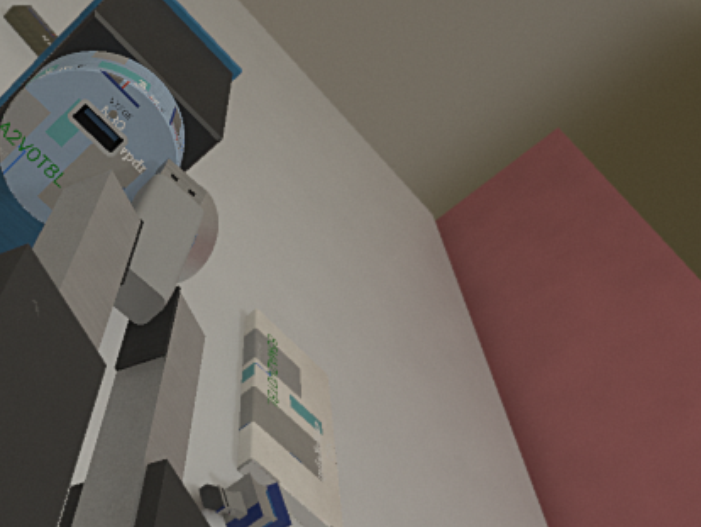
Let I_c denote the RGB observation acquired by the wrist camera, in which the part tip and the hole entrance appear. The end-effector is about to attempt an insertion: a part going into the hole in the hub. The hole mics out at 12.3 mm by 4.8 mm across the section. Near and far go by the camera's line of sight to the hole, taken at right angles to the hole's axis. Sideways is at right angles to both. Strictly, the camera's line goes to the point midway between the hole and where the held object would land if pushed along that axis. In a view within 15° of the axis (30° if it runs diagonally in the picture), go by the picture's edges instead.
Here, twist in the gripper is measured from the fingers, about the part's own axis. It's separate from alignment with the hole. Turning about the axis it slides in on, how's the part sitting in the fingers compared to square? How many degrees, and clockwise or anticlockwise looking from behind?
23.6 degrees anticlockwise
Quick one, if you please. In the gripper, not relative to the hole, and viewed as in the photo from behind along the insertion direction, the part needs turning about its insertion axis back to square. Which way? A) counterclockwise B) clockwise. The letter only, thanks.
B
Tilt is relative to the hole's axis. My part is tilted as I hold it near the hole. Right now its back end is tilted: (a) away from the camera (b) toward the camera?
a
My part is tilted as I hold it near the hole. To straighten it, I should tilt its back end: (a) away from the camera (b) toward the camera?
b
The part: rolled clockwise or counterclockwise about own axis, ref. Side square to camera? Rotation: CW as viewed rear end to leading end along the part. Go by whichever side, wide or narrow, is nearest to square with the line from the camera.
Clockwise
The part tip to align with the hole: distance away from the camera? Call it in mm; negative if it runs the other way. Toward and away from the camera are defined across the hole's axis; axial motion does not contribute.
-3.6
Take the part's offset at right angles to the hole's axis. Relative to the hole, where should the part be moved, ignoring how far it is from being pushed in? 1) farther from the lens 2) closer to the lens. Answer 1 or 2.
2
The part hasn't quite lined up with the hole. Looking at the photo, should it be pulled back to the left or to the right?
It should be pulled back to the left.
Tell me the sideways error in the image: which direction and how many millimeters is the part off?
Right, 22.3 mm
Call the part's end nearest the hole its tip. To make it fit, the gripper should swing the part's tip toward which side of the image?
Left
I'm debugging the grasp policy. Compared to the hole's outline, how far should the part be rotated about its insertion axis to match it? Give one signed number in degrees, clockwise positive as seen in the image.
3.7°
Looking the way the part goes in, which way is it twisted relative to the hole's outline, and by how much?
Counterclockwise, 3.7°
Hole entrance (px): (98, 128)
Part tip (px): (182, 180)
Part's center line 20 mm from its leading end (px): (162, 220)
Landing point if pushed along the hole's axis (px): (182, 177)
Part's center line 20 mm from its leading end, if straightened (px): (173, 216)
